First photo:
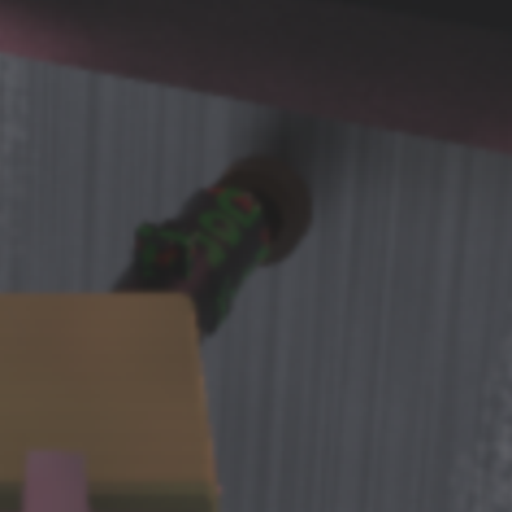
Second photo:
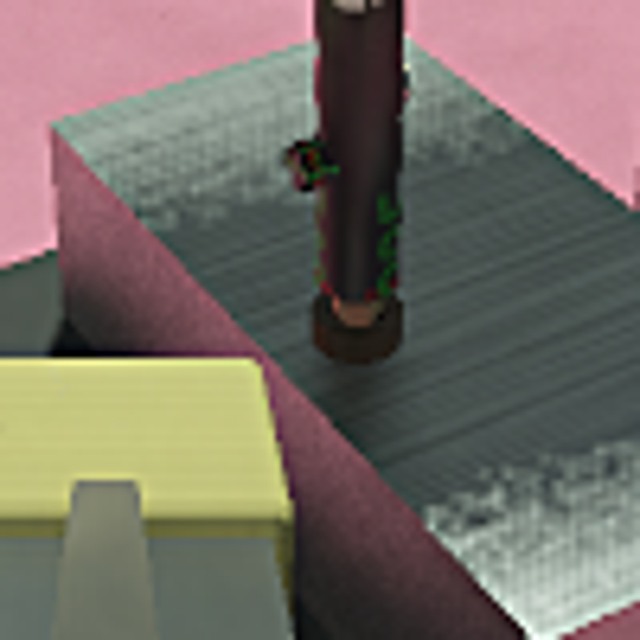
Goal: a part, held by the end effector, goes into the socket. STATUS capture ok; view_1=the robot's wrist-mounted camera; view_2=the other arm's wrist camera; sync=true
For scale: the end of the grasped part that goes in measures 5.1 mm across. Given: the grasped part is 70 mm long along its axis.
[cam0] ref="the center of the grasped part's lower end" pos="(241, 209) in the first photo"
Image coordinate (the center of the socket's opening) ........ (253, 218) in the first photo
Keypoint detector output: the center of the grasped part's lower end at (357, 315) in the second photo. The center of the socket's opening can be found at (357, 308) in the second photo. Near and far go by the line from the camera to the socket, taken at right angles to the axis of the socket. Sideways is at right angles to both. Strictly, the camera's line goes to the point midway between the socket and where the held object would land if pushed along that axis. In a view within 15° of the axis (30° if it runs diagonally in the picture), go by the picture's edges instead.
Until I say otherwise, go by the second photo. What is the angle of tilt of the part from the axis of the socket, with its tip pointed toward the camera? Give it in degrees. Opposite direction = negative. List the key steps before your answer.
If it were straight, the part would be seen about 52° from end-on
It's seen about 51° from end-on
Its back end leans 52 - 51 = 1° toward the camera, so its tip points away from the camera
Final answer: -1

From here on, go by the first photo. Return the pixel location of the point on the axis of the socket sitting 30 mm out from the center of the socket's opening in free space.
(139, 369)

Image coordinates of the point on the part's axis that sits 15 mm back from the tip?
(188, 275)

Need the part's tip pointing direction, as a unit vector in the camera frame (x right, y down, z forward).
[0.40, -0.21, 0.89]

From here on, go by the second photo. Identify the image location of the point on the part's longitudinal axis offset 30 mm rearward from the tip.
(359, 82)

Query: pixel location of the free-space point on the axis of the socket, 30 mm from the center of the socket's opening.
(364, 74)

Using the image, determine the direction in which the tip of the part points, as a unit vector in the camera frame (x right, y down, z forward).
[0.06, 0.81, 0.58]

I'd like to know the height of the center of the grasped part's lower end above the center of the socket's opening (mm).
0.2 mm

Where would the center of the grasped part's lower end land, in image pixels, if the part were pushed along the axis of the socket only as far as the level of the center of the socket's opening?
(357, 316)

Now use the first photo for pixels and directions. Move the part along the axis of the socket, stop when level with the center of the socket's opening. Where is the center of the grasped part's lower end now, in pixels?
(242, 209)

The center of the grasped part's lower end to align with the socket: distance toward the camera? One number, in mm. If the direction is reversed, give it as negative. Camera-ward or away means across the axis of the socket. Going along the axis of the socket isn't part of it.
-0.1
